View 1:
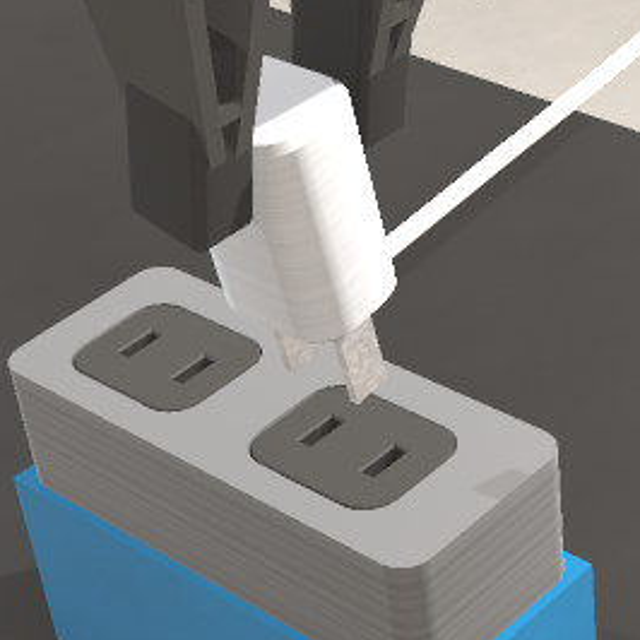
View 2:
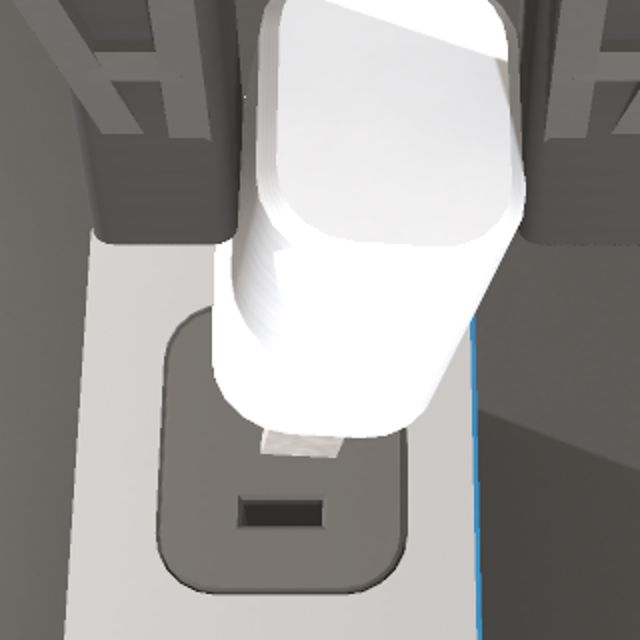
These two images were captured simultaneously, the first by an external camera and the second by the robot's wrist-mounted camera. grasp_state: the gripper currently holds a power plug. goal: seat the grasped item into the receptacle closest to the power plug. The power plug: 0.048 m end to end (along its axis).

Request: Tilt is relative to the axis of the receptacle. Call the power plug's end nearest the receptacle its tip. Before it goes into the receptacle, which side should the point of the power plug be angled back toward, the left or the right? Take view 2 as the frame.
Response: It should be angled back toward the right.
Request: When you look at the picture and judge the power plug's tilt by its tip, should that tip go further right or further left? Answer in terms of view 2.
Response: The tip should go further right.
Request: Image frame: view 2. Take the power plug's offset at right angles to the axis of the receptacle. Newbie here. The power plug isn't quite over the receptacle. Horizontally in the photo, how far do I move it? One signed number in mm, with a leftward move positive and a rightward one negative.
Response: +2.0 mm
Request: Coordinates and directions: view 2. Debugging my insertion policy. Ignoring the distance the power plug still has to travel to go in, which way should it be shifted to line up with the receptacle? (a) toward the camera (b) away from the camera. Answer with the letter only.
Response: a
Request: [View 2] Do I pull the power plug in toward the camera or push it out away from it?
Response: Pull it in toward the camera, 0.6 mm.
